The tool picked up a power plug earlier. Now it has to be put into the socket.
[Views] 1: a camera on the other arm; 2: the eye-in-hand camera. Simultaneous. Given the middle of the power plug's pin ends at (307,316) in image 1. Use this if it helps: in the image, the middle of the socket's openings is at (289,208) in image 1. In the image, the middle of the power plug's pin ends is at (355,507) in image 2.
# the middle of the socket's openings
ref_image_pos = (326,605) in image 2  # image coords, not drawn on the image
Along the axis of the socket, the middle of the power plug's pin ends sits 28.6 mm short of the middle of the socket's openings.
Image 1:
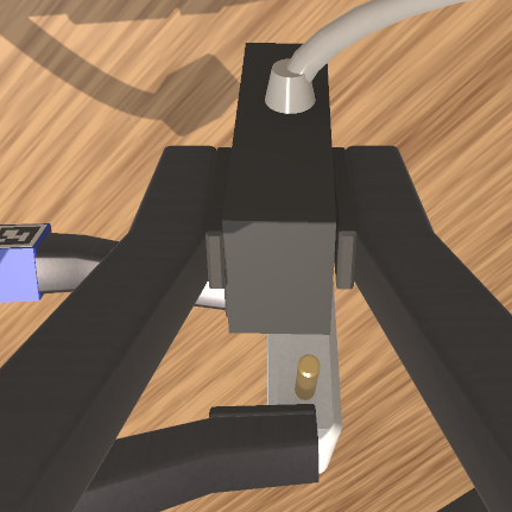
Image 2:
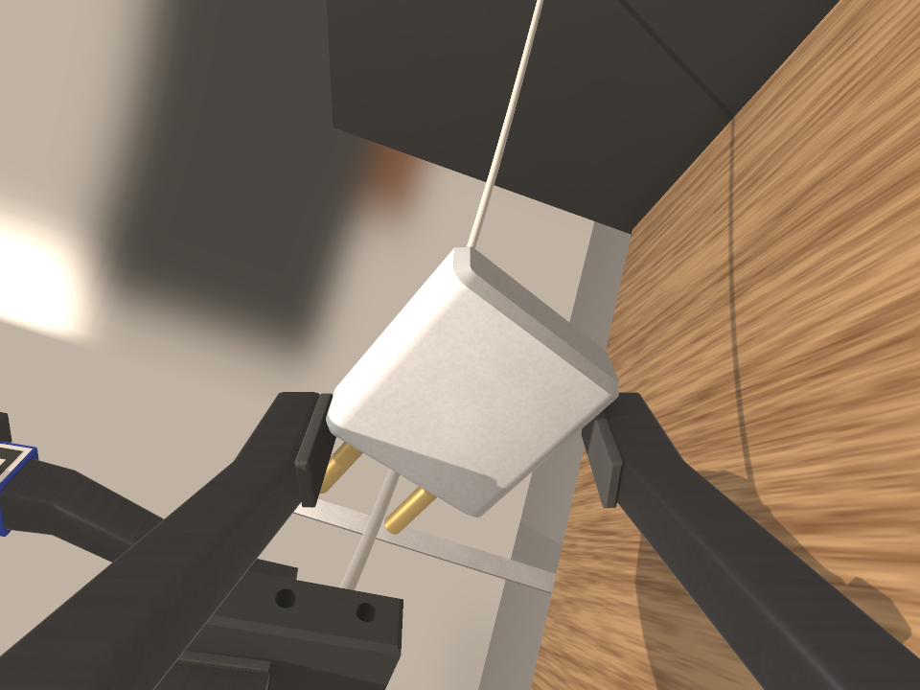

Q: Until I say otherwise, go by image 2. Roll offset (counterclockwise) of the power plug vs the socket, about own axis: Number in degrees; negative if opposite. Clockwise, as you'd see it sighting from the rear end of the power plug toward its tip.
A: -3
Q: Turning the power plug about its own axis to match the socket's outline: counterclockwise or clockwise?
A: Counterclockwise
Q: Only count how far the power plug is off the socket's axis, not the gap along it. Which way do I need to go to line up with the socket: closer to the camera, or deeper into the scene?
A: Closer to the camera.
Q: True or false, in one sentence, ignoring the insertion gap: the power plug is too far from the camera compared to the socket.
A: True, it is too far from the camera.
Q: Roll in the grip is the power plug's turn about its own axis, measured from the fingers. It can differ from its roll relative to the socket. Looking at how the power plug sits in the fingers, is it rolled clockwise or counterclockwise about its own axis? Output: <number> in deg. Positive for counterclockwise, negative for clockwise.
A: -1
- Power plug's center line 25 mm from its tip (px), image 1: (302,354)
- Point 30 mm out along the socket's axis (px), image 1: (288,319)
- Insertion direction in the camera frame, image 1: [0.00, -0.84, -0.54]
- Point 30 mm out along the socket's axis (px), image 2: (357,515)
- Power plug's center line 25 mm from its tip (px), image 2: (425,436)
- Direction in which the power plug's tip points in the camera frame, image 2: [-0.63, 0.67, 0.39]
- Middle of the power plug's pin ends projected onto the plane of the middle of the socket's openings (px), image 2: (327,591)
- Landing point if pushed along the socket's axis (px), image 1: (310,210)
